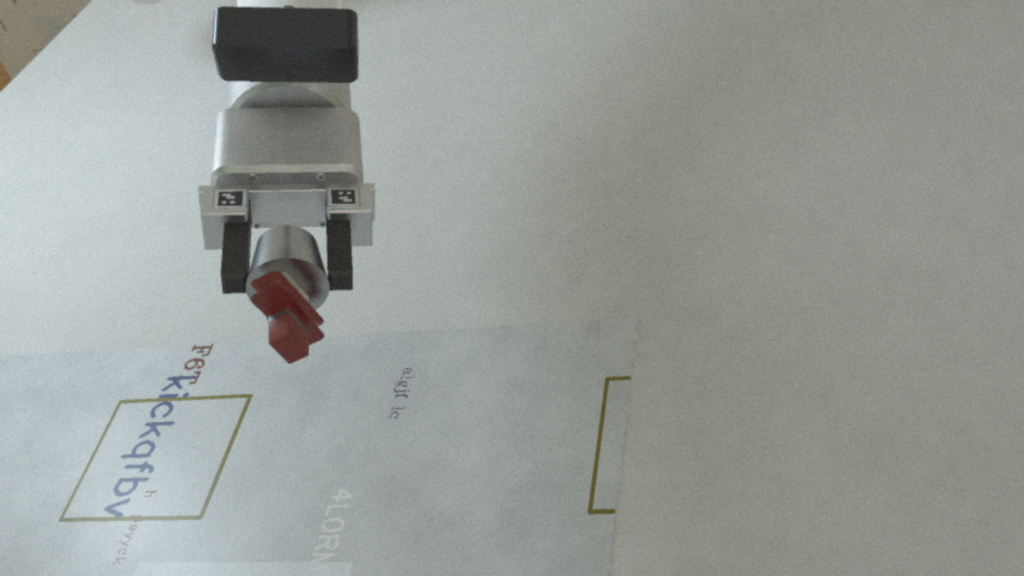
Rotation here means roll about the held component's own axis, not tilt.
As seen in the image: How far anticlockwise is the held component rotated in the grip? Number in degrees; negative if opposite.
30
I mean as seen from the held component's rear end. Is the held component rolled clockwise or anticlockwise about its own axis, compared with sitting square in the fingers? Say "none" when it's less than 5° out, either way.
clockwise
